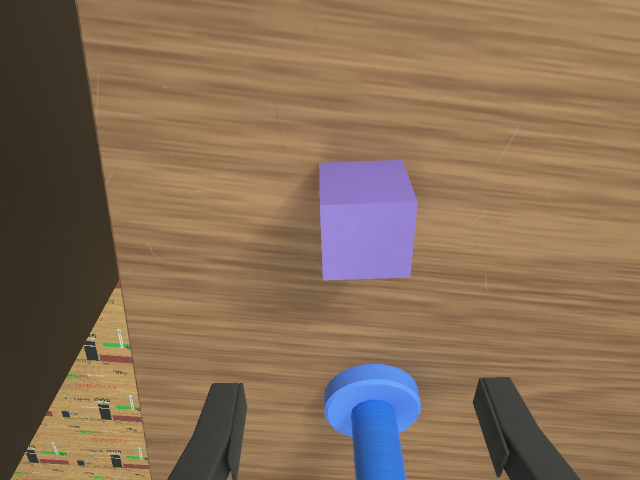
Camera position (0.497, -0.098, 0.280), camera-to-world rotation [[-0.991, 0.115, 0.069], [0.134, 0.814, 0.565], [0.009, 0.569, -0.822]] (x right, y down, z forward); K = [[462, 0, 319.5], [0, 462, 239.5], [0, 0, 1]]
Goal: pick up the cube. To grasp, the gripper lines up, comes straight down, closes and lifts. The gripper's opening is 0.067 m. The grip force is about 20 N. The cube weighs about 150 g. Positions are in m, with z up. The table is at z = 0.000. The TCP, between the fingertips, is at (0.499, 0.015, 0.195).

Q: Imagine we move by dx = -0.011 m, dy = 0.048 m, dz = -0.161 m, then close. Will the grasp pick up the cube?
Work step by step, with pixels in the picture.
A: Open fingertips: (310, 226) and (416, 223)
Their height above the table: 0.034 m
Way in: clear.
The fingers overlap it by 0.021 m from their tips.
Width at the pads: 0.054 m
Once gripped, the pads press on it head-on.
Weight: about 150 g
Center of mass: (363, 218), 0.001 m horizontally from the middle of where it's gripped
The pads can hold that.
Answer: Yes

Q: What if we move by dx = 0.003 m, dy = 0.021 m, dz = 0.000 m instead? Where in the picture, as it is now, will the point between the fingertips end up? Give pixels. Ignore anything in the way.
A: (357, 435)

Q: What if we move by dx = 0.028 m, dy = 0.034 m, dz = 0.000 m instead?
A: (287, 464)

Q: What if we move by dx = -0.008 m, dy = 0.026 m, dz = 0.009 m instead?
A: (396, 468)
